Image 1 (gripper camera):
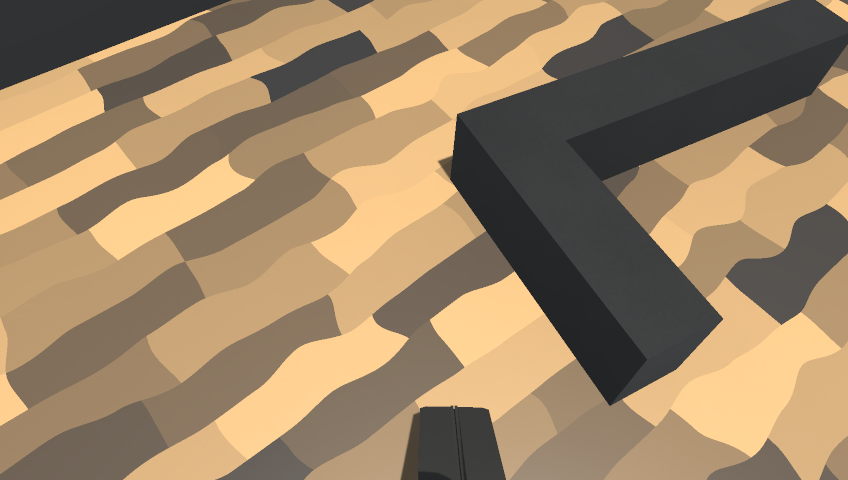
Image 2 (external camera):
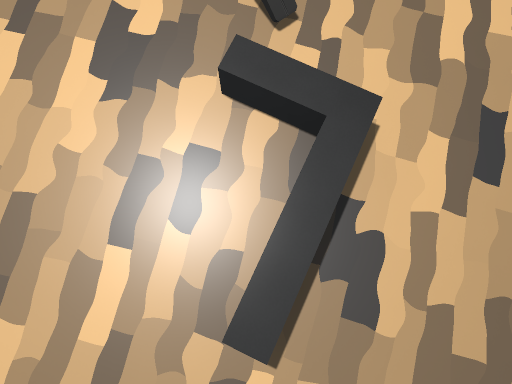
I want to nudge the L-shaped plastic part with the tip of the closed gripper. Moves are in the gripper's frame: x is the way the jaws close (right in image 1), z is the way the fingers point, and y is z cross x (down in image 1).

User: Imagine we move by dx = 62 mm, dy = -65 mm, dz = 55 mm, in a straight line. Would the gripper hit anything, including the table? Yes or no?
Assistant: Yes

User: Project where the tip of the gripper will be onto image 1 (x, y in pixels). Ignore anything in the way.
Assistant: [689, 81]

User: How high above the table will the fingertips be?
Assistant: 27 mm
